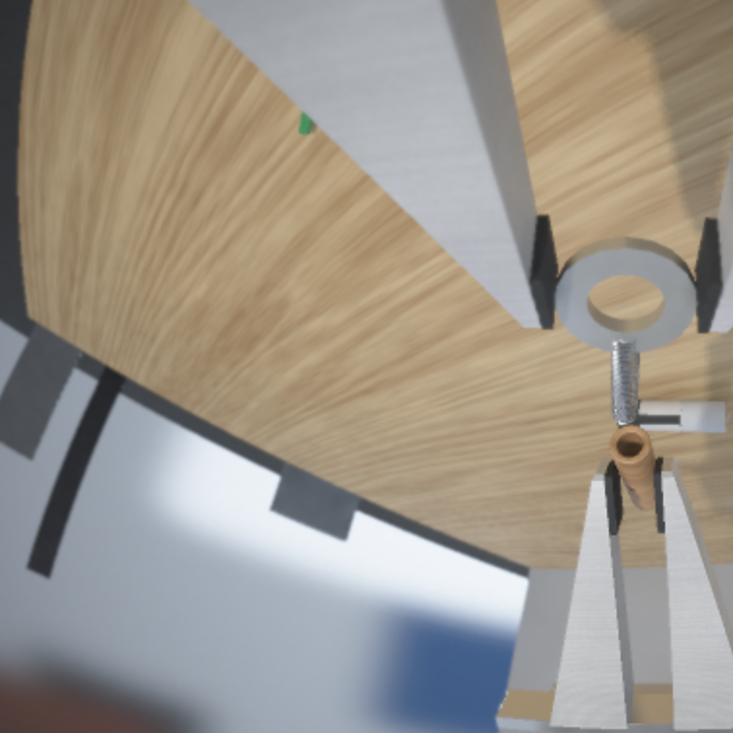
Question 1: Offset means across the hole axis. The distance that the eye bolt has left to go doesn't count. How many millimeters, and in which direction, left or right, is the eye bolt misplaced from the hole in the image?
1.0 mm, right
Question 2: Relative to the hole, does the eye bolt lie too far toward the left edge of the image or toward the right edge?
It lies too far toward the right edge.
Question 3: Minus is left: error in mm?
1.0 mm
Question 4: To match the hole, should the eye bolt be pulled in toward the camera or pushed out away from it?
Pulled in
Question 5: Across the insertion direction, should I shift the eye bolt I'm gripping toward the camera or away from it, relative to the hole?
I should shift it toward the camera.
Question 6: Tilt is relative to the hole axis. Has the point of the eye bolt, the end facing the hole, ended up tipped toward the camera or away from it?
Toward the camera
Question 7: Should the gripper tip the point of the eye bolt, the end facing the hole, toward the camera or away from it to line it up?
Away from it
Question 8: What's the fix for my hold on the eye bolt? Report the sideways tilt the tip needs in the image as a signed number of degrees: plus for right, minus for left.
11.4°
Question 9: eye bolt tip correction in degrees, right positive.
11.4
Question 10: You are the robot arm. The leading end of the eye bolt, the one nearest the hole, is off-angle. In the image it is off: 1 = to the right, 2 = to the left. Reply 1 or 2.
2
